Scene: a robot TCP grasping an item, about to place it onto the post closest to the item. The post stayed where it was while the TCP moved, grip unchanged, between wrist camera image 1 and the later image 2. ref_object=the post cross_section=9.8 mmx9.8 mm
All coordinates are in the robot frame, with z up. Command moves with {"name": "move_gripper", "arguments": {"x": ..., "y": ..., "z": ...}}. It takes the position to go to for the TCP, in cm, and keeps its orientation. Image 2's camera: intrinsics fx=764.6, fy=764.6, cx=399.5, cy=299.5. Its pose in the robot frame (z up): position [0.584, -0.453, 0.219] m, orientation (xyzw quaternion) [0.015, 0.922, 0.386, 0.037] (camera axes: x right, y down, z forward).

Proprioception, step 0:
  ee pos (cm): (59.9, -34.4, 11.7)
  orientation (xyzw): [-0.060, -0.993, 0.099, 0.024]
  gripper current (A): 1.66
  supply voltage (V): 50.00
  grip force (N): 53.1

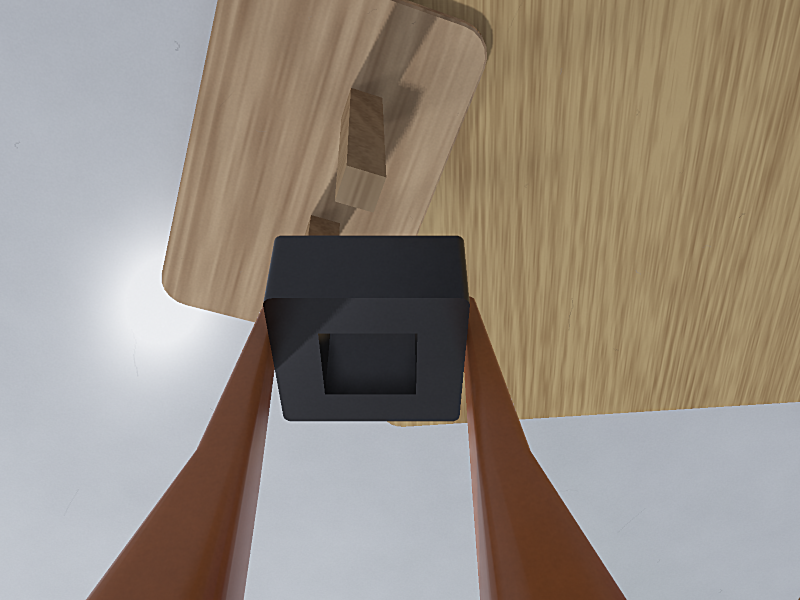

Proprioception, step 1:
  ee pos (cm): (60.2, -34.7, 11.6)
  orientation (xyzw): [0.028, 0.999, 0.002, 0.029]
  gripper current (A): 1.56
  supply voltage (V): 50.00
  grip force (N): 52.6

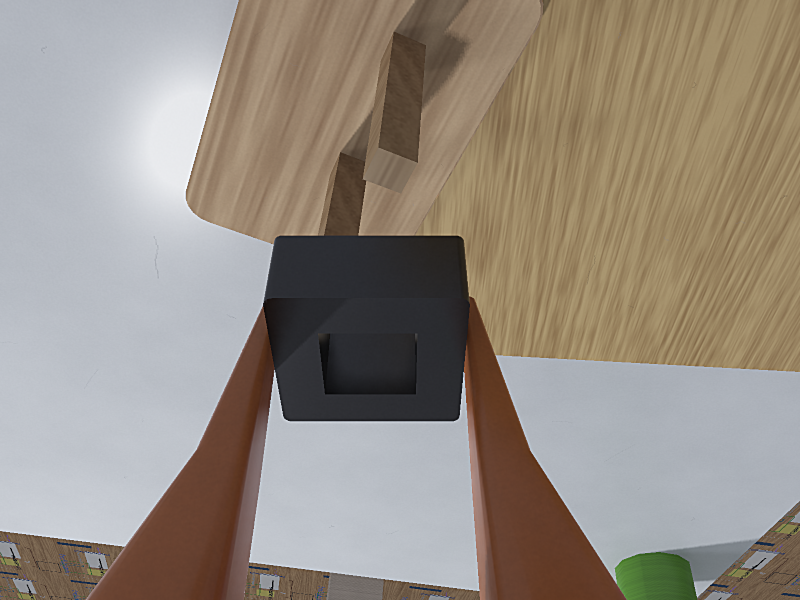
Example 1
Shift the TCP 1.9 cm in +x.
{"name": "move_gripper", "arguments": {"x": 62.1, "y": -34.7, "z": 11.6}}
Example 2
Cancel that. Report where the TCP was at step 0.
(59.9, -34.4, 11.7)
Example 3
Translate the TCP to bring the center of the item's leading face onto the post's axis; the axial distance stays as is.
{"name": "move_gripper", "arguments": {"x": 60.1, "y": -35.0, "z": 11.6}}
